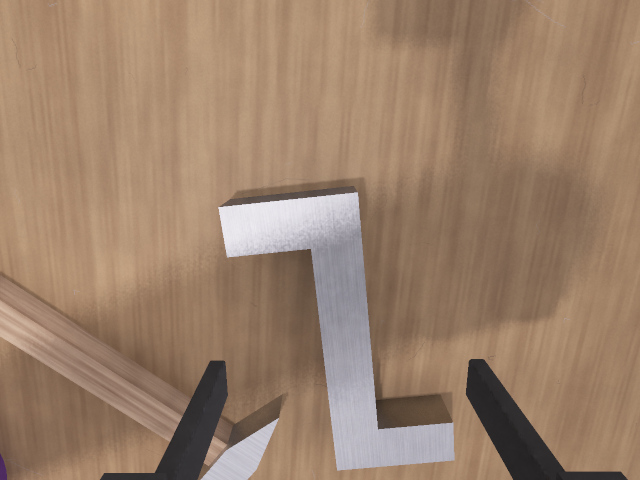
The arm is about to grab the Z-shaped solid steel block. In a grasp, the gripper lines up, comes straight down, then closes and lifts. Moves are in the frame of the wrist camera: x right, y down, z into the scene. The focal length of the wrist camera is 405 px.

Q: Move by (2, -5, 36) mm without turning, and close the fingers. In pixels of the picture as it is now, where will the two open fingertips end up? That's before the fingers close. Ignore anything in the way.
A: (247, 344) and (444, 343)

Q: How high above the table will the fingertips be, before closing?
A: 14 mm

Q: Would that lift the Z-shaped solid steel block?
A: Yes.

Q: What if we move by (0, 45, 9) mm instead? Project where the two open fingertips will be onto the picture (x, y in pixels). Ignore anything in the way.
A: (232, 470) and (458, 469)

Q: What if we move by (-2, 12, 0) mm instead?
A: (222, 405) and (461, 404)

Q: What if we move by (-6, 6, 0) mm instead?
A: (214, 390) and (453, 389)

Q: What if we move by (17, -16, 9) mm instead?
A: (269, 335) and (495, 334)
